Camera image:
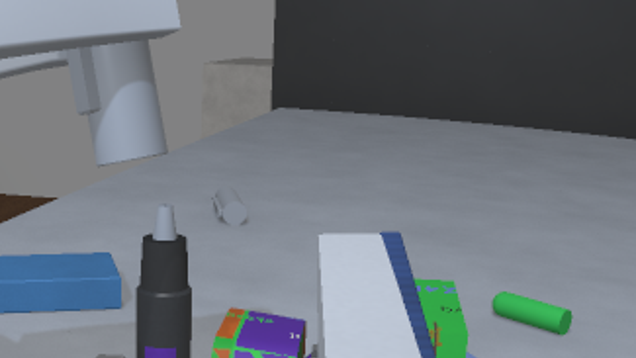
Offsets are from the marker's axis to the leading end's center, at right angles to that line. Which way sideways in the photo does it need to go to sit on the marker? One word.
right
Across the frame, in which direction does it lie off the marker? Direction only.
left
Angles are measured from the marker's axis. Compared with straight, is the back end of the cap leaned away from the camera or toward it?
Away from the camera
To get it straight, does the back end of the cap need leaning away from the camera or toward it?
Toward the camera
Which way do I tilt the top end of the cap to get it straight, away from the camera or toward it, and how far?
Toward the camera, 9 degrees
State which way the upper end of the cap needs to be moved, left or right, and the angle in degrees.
Right, 11 degrees
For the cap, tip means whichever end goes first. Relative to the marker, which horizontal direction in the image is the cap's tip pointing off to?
Right
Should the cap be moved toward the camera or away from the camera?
away from the camera
